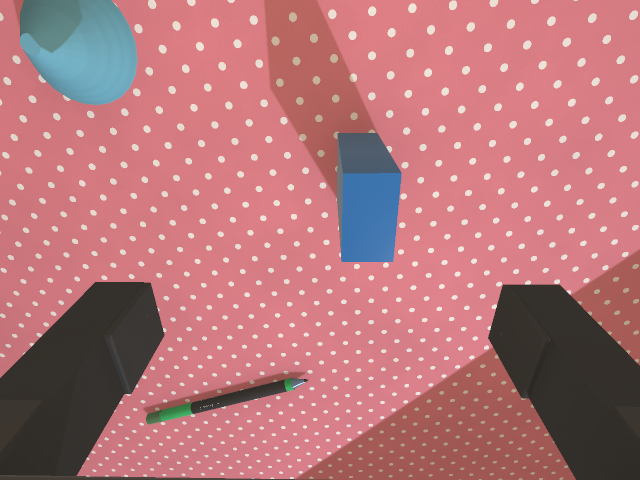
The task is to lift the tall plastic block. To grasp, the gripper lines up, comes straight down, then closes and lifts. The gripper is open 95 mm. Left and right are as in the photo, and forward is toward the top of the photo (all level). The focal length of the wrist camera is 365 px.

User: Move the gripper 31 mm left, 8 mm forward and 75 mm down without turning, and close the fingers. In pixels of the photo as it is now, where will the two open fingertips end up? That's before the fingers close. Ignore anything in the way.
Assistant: (153, 192) and (361, 192)

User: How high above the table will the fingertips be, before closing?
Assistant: 39 mm

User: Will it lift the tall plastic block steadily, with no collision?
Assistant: No

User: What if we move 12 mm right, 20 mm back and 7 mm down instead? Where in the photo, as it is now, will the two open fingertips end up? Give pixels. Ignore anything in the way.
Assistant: (218, 343) and (510, 346)

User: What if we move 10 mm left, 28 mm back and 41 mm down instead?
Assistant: (189, 299) and (415, 300)

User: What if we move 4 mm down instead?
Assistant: (163, 301) and (488, 303)

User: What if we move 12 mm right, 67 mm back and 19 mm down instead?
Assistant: (238, 408) and (468, 411)

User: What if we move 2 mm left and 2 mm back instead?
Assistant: (152, 313) and (485, 316)

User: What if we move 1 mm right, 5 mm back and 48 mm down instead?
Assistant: (211, 245) and (444, 246)

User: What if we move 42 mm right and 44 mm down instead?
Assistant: (311, 238) and (556, 239)
